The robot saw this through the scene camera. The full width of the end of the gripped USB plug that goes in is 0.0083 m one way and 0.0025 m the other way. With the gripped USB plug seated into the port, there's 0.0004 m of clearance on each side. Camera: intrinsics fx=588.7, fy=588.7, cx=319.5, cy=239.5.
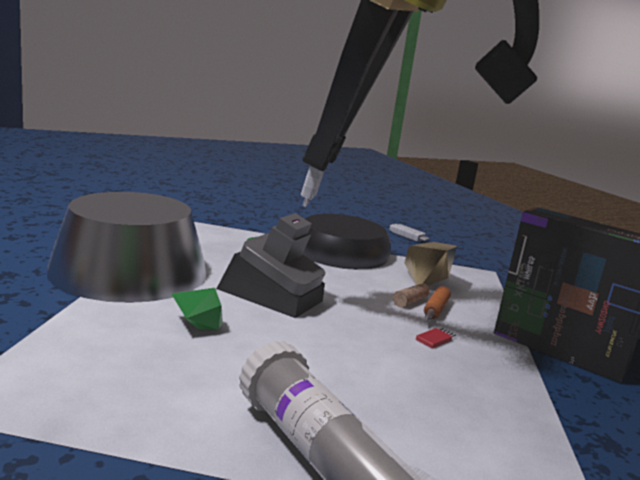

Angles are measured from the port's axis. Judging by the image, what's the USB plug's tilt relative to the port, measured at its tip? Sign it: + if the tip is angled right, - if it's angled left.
5.1°
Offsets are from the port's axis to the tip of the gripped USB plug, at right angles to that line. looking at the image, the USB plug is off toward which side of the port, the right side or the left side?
the right side
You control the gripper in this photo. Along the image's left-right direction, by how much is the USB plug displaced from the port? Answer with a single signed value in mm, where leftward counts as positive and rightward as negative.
-1.4 mm
